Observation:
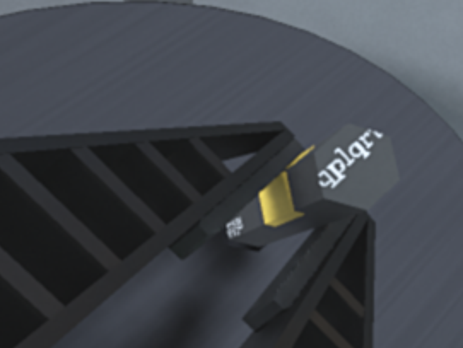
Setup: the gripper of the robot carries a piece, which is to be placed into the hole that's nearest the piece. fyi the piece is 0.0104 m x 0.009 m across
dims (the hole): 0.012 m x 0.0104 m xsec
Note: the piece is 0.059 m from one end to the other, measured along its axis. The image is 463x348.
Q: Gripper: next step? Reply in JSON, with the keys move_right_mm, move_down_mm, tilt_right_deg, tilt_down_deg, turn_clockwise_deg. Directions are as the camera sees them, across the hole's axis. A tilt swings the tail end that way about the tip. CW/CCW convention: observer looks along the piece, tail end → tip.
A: {"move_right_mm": 0.0, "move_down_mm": 0.0, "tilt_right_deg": 0, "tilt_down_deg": 0, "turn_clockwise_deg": 0}
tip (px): [253, 218]
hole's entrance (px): [251, 219]
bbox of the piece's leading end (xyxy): [224, 190, 282, 245]
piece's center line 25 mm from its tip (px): [287, 201]
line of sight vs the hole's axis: 11.5°
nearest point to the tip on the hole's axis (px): [254, 218]
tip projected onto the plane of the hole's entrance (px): [251, 219]
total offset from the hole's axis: 0.0 mm
